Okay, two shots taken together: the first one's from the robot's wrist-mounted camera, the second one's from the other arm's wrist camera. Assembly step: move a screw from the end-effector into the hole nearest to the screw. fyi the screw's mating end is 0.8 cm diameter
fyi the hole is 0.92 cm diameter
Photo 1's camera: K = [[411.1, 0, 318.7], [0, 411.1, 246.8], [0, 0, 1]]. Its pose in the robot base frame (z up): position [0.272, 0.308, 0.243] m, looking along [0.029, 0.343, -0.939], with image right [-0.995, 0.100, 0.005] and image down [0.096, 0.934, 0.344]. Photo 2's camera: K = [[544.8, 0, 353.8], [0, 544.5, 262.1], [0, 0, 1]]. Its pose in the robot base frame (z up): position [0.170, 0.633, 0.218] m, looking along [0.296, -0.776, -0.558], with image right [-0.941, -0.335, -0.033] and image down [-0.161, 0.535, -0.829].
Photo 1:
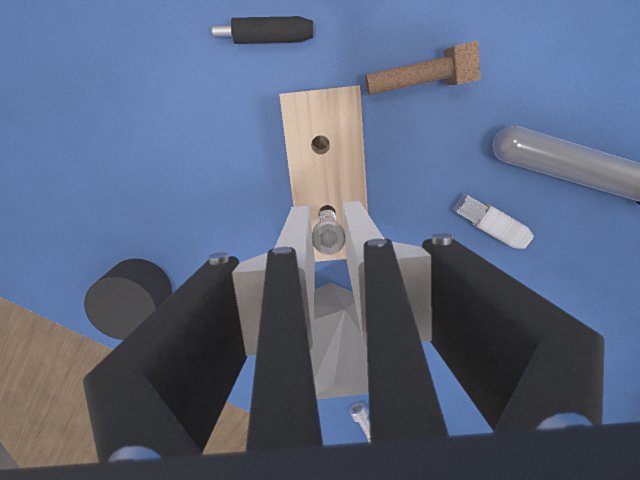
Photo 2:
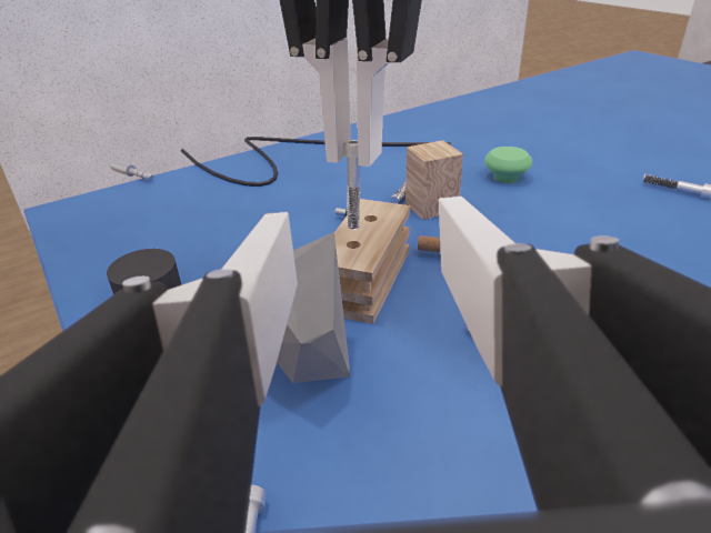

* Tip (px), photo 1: [327, 217]
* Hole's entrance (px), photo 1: [327, 213]
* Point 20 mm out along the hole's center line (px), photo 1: [328, 225]
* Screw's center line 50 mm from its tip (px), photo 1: [328, 237]
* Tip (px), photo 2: [353, 227]
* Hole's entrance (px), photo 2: [353, 244]
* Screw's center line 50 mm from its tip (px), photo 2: [354, 146]
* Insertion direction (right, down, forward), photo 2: [0.03, 0.83, 0.56]
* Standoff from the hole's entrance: 11.7 mm
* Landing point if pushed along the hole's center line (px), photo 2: [353, 243]
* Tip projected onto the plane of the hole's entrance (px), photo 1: [326, 211]

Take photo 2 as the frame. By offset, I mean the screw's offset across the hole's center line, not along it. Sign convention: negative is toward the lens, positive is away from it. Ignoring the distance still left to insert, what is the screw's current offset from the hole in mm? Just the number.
1.3

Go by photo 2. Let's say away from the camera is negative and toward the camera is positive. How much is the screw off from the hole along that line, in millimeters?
-1.3 mm

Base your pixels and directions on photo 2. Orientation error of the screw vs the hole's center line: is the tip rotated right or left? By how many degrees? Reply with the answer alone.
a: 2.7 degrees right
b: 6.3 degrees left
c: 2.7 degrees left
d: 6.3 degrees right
c

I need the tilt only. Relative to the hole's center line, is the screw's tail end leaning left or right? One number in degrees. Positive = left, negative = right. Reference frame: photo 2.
-2.7

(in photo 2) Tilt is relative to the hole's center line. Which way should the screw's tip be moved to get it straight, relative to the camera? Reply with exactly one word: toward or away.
away

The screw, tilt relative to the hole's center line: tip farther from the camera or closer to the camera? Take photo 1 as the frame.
Farther

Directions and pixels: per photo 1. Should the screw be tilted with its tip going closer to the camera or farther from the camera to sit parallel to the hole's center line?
Closer
